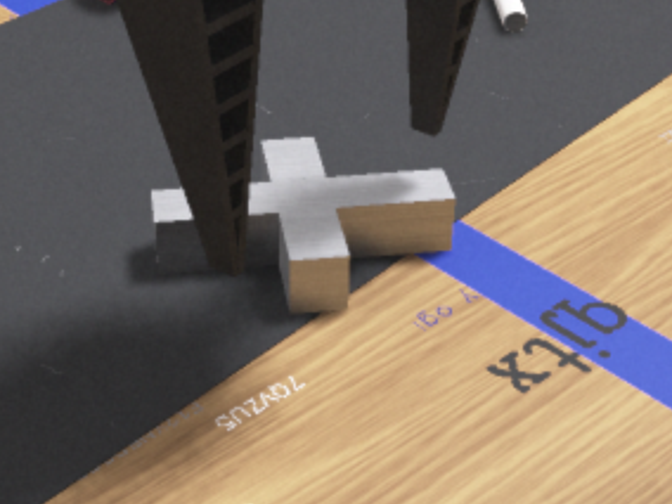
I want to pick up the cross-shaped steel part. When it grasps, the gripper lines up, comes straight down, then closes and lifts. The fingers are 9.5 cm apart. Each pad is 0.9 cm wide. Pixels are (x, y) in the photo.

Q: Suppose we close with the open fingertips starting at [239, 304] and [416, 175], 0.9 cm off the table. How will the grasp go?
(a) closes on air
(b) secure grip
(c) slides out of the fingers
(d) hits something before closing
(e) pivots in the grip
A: b
